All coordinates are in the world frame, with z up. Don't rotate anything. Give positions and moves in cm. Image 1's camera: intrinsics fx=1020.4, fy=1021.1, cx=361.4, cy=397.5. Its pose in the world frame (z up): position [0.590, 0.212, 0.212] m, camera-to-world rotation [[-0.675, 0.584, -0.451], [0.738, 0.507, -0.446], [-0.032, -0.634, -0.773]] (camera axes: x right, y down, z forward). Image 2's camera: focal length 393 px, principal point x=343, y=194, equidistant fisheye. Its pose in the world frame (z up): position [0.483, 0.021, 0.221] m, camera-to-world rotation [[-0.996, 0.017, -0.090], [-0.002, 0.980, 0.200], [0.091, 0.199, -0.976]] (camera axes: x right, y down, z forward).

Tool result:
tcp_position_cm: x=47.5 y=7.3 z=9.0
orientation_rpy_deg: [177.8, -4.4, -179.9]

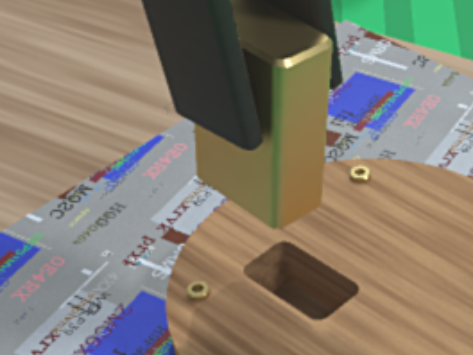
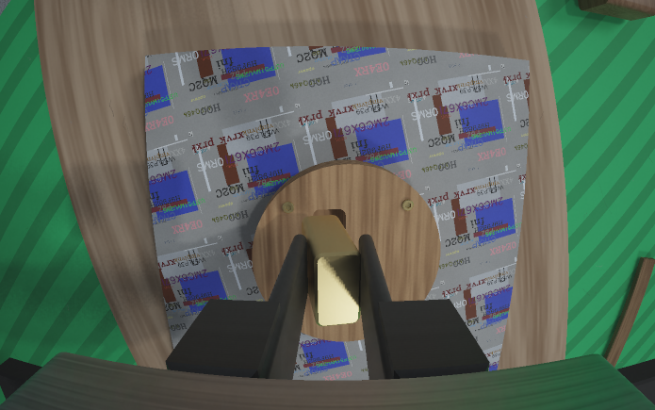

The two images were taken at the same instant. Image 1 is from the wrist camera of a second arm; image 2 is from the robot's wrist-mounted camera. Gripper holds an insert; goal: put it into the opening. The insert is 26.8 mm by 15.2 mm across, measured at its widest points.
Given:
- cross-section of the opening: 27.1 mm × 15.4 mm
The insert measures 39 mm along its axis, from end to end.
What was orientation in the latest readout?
[177.8, -4.4, -179.9]
